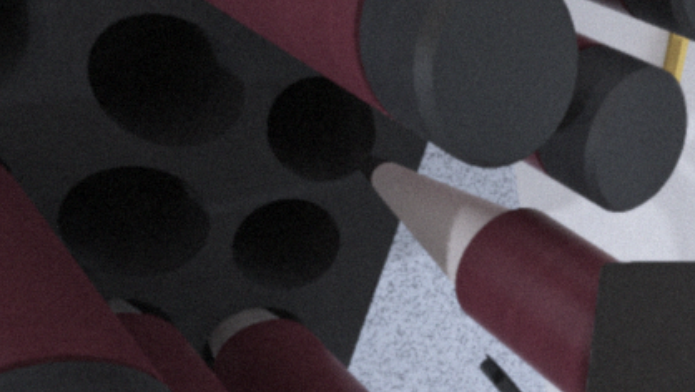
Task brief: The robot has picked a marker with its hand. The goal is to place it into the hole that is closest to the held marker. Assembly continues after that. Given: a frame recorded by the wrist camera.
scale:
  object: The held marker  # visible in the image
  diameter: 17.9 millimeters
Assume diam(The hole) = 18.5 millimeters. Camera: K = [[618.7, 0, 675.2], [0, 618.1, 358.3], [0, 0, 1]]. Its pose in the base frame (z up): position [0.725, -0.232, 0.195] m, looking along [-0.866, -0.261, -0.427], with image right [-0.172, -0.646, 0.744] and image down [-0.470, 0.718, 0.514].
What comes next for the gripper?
It's lined up and straight, so slide it straight in.

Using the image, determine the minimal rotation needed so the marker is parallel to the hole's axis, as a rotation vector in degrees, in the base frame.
[0, 0, 0]

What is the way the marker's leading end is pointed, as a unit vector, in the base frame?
[0.00, 0.00, -1.00]

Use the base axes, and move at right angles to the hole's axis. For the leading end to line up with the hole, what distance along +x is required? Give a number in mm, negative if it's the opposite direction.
-0.1

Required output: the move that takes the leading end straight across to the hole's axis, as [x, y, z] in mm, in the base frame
[-0.1, -0.3, 0.0]
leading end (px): (353, 154)
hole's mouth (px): (324, 131)
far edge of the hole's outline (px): (365, 160)
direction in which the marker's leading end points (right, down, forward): [-0.74, -0.52, 0.43]
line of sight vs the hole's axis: 31°
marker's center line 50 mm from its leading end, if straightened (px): (548, 292)
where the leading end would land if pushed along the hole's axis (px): (322, 132)
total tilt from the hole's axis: 0°
